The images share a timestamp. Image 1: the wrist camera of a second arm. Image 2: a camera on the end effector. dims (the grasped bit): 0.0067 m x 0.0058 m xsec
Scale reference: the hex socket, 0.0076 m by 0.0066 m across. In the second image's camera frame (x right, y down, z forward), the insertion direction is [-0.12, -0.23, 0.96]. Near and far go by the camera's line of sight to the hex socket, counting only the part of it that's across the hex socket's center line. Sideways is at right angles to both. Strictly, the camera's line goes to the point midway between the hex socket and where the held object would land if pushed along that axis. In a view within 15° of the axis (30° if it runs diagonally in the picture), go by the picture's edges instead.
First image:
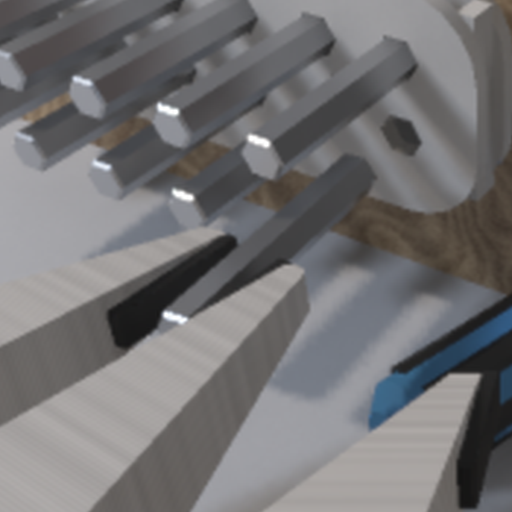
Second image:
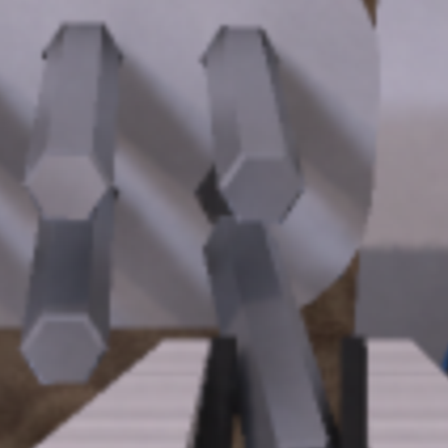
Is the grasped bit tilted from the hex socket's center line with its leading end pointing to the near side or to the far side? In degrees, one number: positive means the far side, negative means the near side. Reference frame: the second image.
+1
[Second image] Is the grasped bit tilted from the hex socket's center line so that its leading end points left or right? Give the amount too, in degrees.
left, 3°
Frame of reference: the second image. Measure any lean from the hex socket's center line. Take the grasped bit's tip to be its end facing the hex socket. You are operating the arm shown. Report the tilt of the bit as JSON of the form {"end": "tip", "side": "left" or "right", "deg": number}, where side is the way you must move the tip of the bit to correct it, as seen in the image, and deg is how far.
{"end": "tip", "side": "right", "deg": 3}
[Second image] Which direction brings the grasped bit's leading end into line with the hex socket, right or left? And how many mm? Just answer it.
0.0 mm
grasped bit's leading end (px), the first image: (358, 171)
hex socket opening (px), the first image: (401, 135)
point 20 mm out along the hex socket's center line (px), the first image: (317, 206)
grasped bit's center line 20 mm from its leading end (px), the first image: (271, 250)
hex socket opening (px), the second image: (233, 194)
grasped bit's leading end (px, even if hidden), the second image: (239, 243)
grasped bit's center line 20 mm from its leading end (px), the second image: (269, 354)
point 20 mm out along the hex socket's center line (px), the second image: (246, 294)
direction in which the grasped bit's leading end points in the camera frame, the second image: [-0.17, -0.22, 0.96]
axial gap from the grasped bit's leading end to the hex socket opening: 10.7 mm
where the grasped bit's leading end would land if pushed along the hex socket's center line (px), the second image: (233, 193)
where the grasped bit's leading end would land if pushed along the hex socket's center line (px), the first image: (401, 135)
